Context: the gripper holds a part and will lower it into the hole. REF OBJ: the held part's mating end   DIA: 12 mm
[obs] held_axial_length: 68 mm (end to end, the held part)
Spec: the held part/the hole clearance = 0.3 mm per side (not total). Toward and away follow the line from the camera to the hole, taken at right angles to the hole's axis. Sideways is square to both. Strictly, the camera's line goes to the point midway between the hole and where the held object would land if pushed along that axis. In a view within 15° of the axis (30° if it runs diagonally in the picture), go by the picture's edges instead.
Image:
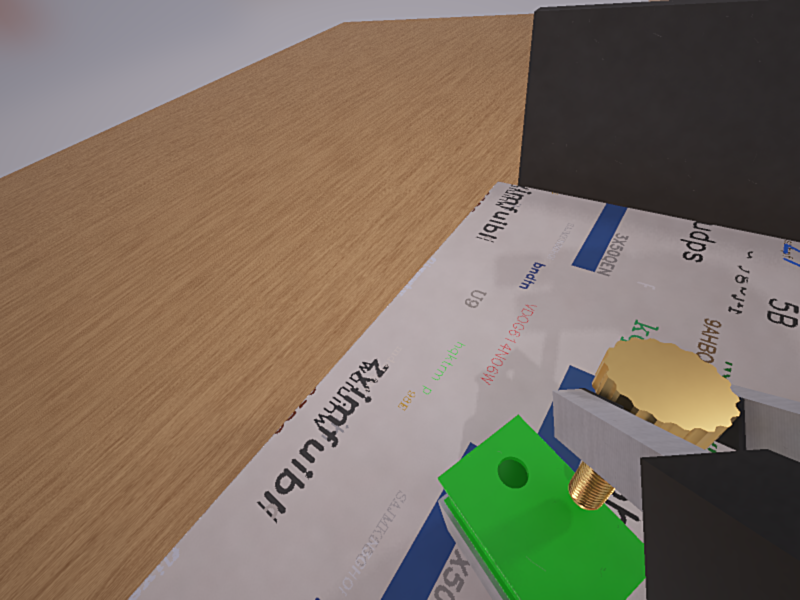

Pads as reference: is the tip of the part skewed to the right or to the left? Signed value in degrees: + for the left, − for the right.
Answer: 0

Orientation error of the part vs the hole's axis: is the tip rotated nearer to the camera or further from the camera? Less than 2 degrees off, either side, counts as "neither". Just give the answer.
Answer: Nearer

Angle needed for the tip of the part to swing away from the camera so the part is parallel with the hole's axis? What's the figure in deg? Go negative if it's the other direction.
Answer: 12

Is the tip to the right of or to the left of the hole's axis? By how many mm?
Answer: 24.7 mm right

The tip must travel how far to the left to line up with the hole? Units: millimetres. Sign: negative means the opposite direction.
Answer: 24.7
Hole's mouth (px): (513, 472)
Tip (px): (584, 493)
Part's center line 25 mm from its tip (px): (608, 461)
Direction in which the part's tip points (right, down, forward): [0.03, 0.77, 0.63]
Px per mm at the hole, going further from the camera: 2.4
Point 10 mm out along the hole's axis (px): (514, 464)
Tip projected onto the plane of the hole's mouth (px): (579, 499)
